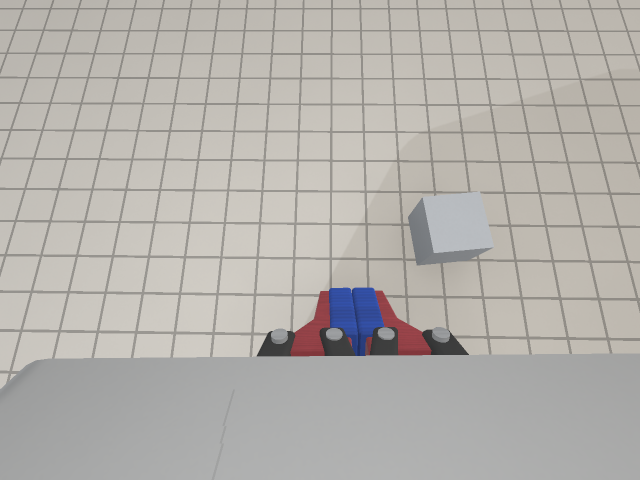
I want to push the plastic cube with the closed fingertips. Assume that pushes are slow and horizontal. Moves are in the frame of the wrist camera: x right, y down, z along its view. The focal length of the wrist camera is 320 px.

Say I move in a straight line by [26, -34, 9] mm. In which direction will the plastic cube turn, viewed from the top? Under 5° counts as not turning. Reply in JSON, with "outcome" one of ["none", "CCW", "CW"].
{"outcome": "CW"}

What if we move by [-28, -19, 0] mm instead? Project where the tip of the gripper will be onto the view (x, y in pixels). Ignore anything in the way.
[273, 251]
